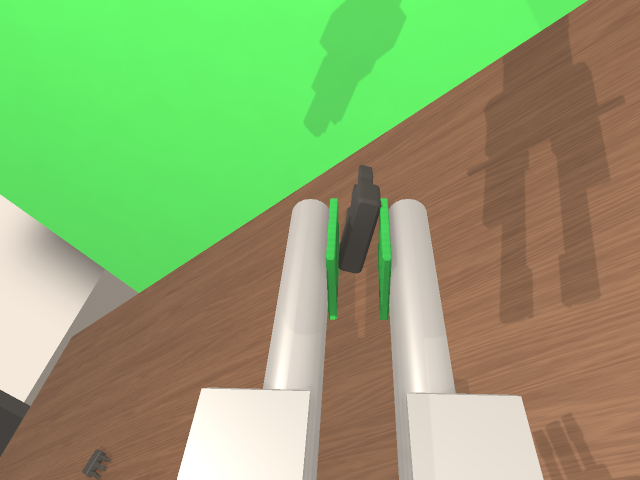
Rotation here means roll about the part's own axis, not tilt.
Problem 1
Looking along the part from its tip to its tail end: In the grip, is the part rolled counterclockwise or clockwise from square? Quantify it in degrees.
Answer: counterclockwise, 15°
